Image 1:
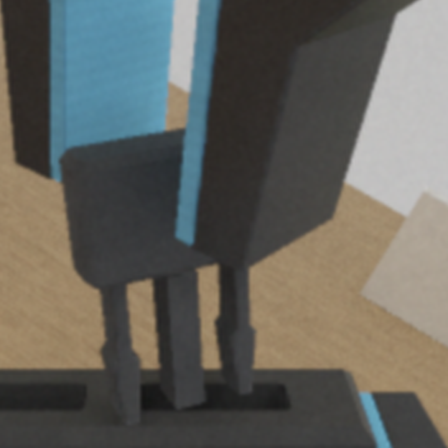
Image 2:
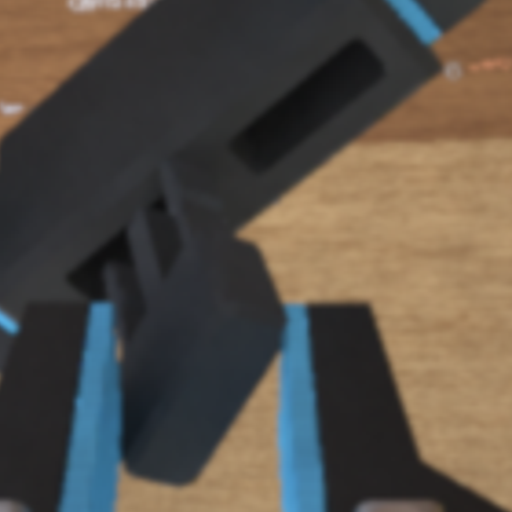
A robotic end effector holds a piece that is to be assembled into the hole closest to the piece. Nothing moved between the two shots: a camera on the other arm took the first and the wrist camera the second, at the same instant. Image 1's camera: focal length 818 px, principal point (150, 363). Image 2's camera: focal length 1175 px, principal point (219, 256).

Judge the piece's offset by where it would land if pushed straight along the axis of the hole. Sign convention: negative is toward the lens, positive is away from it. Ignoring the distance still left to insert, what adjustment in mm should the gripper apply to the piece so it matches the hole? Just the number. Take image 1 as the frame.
1.7
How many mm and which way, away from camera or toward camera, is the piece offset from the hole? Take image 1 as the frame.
1.7 mm toward the camera.
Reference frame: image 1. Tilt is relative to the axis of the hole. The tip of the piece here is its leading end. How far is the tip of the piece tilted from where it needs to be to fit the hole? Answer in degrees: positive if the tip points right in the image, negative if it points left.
+5°
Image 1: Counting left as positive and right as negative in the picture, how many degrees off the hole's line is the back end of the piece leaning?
5°
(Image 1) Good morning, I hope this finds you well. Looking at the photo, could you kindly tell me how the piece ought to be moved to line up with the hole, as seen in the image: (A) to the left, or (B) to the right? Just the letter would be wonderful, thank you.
B
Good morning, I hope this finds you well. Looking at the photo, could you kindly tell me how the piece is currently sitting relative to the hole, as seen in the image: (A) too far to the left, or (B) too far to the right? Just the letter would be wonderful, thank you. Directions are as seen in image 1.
A
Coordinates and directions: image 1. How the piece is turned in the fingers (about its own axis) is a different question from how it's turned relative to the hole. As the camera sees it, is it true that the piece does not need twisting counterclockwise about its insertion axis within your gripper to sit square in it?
No
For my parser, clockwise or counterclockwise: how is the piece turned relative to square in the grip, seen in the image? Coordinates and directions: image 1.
clockwise
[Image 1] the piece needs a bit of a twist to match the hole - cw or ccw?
cw
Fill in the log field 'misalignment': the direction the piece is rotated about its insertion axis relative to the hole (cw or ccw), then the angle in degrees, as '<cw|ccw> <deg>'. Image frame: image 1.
ccw 21
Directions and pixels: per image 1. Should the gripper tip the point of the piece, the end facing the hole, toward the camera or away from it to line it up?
Away from it
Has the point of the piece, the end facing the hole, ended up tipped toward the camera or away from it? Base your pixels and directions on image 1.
Toward the camera
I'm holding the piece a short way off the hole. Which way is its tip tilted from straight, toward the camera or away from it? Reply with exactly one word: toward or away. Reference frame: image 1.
toward
